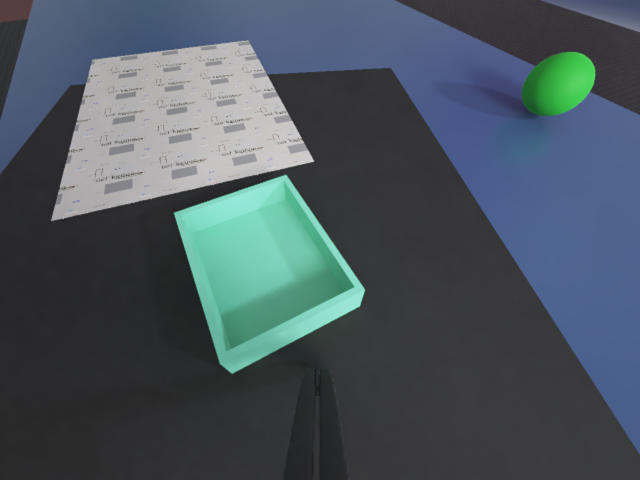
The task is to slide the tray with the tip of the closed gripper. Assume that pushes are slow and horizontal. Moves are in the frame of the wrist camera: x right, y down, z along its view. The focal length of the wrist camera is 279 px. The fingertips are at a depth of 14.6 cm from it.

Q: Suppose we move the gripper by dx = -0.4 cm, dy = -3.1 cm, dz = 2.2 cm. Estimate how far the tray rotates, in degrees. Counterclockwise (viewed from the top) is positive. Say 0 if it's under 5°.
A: 7

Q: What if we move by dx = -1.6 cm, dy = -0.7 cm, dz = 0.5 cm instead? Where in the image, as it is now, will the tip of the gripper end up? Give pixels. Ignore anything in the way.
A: [288, 354]
